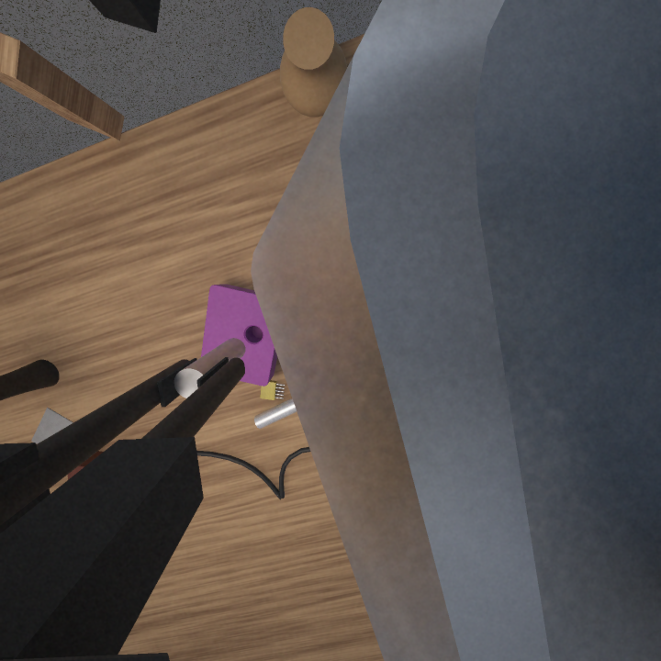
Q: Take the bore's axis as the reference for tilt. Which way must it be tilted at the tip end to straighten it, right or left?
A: right

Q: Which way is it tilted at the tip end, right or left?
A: left

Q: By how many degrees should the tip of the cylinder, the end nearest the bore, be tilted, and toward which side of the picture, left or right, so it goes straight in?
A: 3° to the right

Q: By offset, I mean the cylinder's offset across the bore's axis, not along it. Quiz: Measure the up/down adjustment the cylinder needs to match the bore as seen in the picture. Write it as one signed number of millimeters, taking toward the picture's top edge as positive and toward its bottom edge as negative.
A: -2.0 mm

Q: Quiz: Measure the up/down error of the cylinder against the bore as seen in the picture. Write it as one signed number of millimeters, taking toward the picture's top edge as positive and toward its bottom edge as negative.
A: +2.0 mm

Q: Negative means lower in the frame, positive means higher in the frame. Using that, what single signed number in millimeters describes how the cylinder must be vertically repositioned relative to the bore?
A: -2.0 mm

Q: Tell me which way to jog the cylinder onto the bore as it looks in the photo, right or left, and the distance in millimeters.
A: Left, 3.8 millimeters

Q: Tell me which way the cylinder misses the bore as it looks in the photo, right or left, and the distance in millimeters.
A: Right, 3.8 millimeters
